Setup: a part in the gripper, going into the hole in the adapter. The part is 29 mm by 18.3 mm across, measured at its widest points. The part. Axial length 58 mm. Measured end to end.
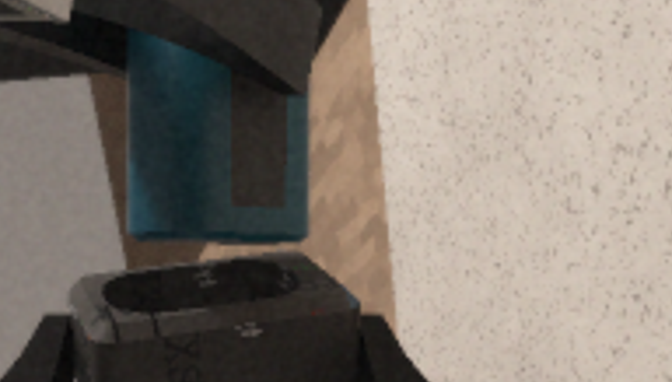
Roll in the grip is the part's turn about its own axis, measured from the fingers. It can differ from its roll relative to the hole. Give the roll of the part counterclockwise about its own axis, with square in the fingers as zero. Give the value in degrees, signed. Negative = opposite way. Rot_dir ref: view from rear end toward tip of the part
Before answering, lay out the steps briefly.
Across its tip, its midline runs from [150, 240] to [283, 244]
Square in the fingers, that would run from [172, 240] to [262, 244]
So it's rolled about 19° clockwise
=> -19
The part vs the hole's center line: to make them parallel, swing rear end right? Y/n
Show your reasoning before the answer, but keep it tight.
Tip at [220, 242]
20 mm back along its center line: [220, 112]
If it were straight, that would be at [215, 113]
The difference has a component of 5.7 px right
At about 6.58 px/mm, that's 5.7 / 6.58 = 0.9 mm
Its rear end leans asin(0.9 / 20) = 3° that way, so its tip points left
=> no
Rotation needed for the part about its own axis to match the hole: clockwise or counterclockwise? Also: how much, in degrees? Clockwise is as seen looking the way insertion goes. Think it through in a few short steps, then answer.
Across its tip, its midline runs from [150, 240] to [283, 244]
Matched to the hole, that would run from [136, 241] to [300, 243]
So it's rolled about 23° counterclockwise
=> clockwise, 23°
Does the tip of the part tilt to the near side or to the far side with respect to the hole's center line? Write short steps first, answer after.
If it were straight, the part would be seen about 73° from end-on
It's seen about 92° from end-on
Its rear end leans 92 - 73 = 19° to the far side, so its tip points to the near side
=> near side
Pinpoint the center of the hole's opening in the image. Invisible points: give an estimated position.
[201, 284]
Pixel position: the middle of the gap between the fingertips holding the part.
[231, 52]
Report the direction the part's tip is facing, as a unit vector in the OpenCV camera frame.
[0.00, 1.00, 0.06]
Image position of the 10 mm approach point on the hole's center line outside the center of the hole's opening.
[198, 223]
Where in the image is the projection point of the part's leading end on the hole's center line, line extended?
[199, 245]
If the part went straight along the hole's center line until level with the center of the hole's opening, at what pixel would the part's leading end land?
[222, 281]
